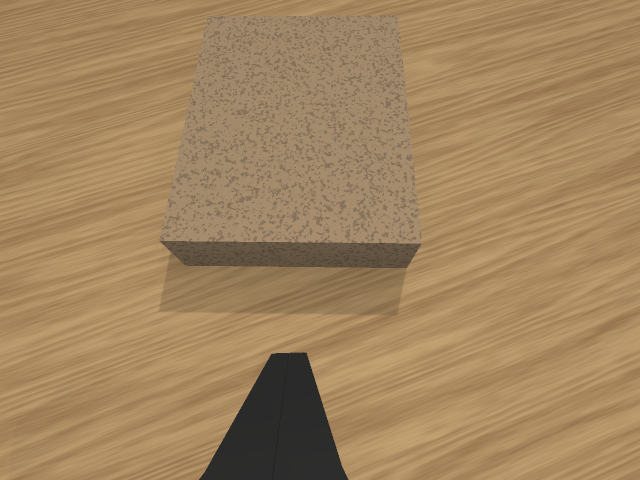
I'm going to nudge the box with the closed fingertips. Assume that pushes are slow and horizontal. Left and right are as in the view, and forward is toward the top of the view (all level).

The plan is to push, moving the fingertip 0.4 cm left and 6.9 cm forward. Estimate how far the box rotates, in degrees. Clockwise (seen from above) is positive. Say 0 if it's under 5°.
0
